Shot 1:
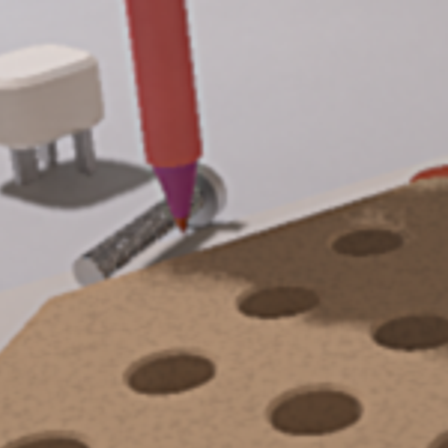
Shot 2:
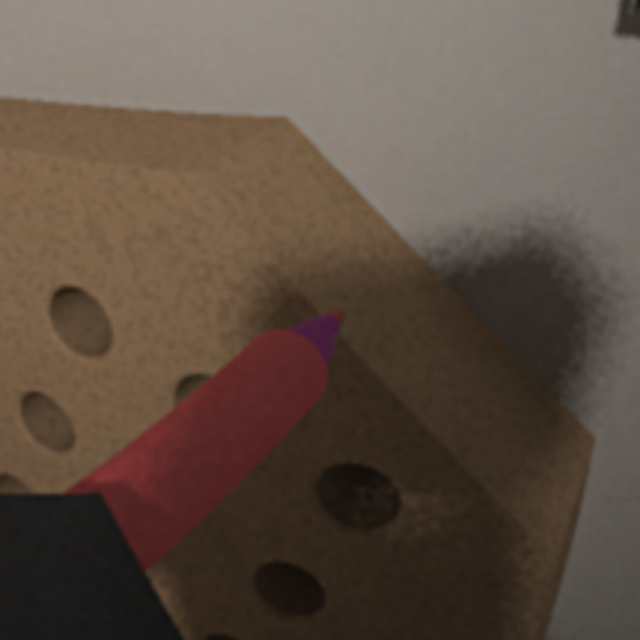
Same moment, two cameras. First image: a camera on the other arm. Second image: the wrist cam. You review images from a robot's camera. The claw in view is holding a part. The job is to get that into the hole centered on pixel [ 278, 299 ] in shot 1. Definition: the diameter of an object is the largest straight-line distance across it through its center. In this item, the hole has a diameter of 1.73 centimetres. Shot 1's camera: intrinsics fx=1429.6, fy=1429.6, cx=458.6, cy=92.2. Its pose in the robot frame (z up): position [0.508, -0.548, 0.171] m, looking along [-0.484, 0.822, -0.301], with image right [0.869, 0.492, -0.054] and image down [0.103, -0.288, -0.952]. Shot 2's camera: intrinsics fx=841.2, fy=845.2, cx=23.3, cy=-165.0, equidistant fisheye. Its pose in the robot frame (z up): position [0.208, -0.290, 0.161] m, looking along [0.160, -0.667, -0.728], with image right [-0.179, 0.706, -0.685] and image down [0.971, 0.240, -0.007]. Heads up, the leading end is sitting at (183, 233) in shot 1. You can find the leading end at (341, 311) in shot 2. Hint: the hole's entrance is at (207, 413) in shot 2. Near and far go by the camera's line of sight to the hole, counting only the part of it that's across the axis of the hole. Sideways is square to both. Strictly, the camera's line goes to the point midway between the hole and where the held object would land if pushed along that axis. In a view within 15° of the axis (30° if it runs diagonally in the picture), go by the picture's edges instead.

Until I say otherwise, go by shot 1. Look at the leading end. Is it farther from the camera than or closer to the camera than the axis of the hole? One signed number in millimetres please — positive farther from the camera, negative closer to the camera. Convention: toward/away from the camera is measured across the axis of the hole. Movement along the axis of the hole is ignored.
37.2

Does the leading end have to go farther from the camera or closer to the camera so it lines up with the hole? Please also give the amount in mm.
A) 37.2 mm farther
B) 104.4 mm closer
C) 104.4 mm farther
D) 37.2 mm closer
D
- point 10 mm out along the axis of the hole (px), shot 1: (274, 256)
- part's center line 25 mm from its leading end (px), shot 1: (171, 133)
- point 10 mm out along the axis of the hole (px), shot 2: (178, 438)
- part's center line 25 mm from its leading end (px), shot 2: (267, 387)
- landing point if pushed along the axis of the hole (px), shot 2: (347, 303)
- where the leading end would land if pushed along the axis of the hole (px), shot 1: (185, 244)
